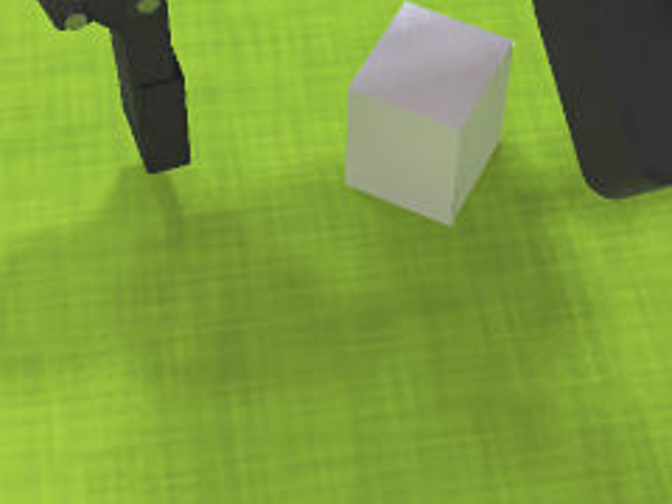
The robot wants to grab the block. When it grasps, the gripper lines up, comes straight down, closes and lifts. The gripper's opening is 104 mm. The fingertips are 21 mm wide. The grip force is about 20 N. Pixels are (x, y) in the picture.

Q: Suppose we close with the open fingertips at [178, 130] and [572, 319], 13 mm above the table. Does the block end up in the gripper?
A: No
